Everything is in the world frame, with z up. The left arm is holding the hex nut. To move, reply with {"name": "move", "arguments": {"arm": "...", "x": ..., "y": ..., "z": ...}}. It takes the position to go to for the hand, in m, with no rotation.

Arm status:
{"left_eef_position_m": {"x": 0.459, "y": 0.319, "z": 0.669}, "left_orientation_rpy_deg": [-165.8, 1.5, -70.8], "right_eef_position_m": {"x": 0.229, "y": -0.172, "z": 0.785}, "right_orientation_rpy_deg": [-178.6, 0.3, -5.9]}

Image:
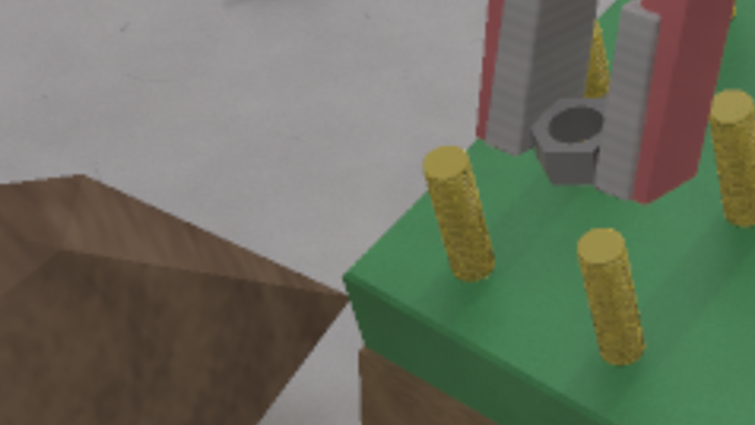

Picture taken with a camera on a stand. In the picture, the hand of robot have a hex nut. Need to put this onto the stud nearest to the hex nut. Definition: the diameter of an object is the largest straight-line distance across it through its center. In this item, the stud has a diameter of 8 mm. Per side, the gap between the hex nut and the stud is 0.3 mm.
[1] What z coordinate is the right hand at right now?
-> 0.785 m
